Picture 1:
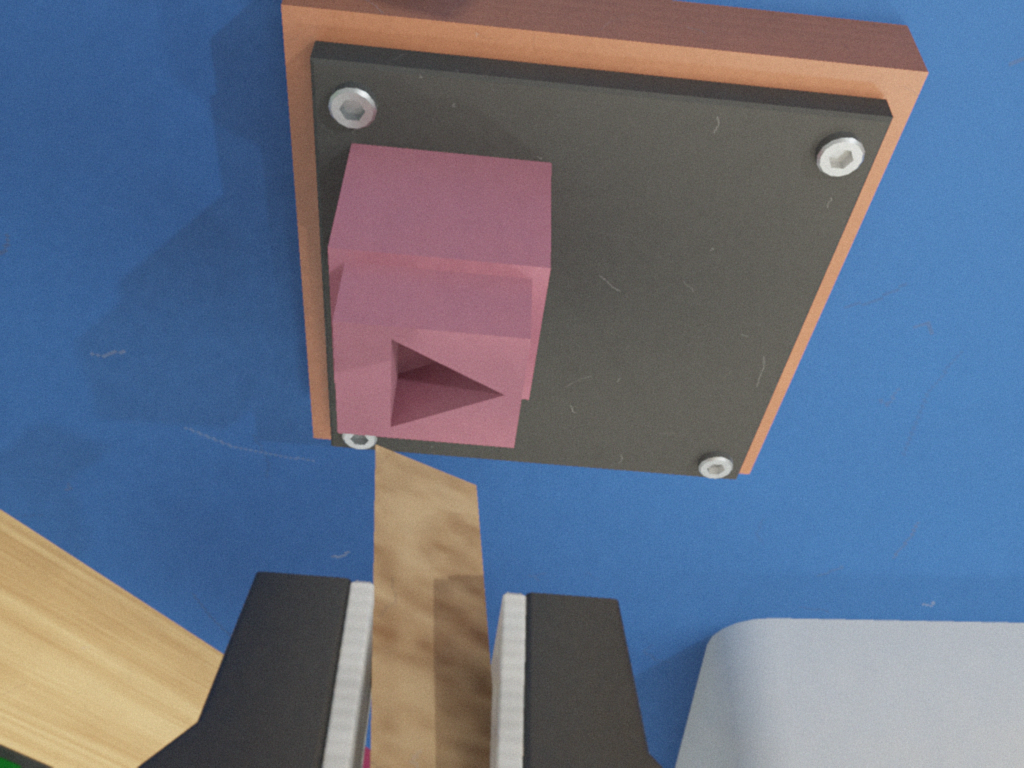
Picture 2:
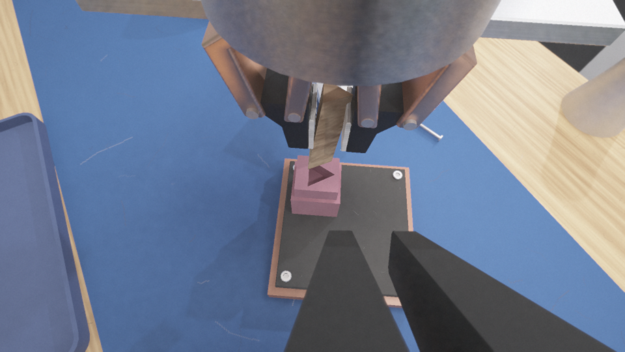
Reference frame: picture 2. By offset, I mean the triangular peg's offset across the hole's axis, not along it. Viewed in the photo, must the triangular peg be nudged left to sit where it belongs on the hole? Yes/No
No
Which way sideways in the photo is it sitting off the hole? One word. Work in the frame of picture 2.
left
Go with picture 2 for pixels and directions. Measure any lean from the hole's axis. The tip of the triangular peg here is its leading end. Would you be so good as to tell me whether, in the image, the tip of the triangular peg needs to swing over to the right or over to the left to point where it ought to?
It needs to swing 6.1° over to the right.
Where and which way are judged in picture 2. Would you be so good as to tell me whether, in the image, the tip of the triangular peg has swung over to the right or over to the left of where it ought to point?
It has swung 6.1° over to the left.
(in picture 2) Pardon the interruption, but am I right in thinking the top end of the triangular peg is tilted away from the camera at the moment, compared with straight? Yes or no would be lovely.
Yes
